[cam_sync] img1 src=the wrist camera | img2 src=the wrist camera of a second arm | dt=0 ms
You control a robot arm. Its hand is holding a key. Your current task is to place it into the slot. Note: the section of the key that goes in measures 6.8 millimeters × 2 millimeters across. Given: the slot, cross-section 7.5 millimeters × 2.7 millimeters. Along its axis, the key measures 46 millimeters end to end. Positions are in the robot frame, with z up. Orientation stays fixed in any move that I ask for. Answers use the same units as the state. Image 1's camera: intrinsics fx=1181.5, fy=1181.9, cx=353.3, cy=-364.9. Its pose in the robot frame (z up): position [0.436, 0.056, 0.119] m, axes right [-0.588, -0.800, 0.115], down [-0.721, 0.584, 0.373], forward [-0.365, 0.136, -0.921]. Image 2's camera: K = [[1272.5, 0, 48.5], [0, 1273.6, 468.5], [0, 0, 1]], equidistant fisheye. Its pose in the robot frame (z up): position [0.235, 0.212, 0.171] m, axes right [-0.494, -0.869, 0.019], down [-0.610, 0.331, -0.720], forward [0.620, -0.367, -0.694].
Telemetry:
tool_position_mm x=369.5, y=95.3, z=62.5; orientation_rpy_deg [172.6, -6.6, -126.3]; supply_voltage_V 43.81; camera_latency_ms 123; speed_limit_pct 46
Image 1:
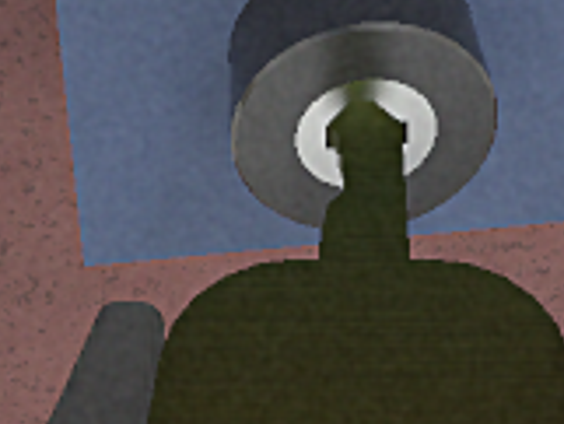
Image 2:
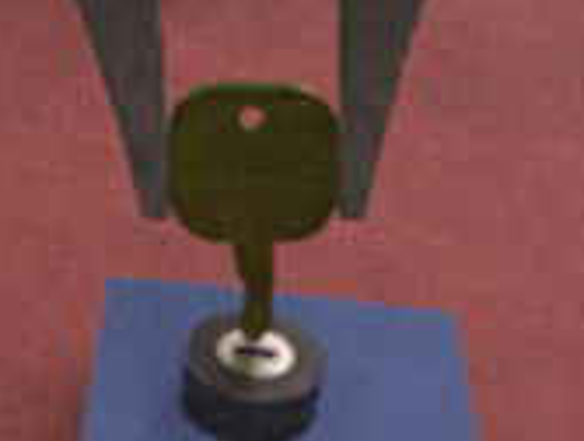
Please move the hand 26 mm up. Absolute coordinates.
x=369.5, y=95.3, z=88.5
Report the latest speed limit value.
46%
